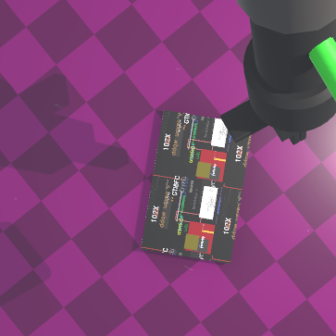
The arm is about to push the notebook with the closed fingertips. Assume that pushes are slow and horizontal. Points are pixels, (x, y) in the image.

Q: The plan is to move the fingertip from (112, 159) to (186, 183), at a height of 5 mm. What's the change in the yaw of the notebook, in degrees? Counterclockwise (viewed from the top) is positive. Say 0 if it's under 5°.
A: 0

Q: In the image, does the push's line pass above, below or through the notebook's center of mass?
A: Through it

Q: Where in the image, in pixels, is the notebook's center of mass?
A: (196, 186)

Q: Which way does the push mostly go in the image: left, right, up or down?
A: right
